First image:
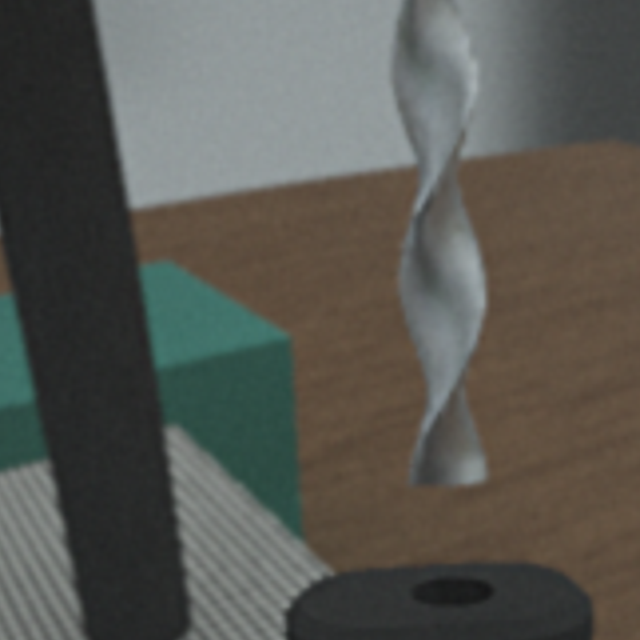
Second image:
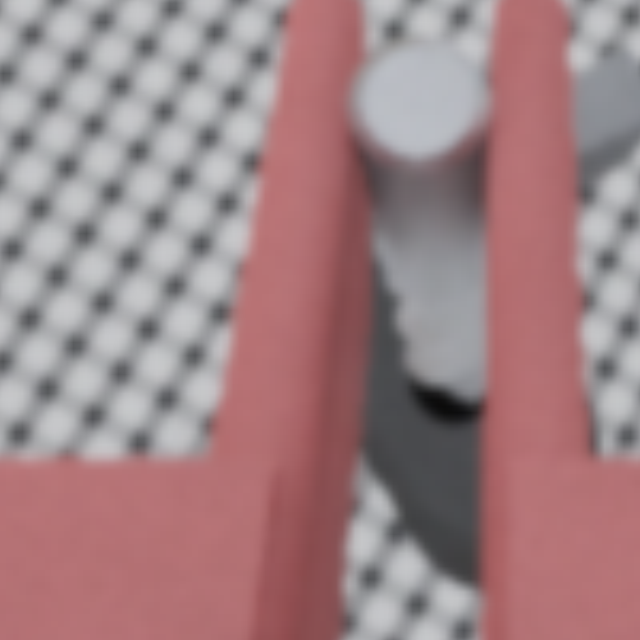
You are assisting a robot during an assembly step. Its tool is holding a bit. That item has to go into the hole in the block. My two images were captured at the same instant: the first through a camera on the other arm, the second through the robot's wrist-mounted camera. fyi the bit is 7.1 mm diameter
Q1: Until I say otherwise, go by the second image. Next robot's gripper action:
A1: It's lined up and straight, so push it straight in.
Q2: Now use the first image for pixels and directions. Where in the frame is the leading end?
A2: (448, 481)
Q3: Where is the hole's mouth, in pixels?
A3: (452, 591)
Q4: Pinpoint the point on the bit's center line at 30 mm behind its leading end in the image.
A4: (436, 124)
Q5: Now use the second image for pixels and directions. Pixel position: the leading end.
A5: (452, 363)
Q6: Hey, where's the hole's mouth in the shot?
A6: (454, 380)
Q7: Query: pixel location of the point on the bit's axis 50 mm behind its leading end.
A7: (437, 245)
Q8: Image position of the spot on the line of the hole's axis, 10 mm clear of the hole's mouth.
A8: (452, 362)
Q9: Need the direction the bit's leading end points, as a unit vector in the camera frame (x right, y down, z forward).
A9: [0.00, 0.23, 0.97]
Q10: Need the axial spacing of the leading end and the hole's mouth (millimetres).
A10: 10 mm
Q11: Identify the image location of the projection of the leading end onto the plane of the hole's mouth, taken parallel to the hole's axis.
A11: (454, 381)
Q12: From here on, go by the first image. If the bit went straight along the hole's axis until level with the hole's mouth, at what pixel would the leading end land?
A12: (451, 591)
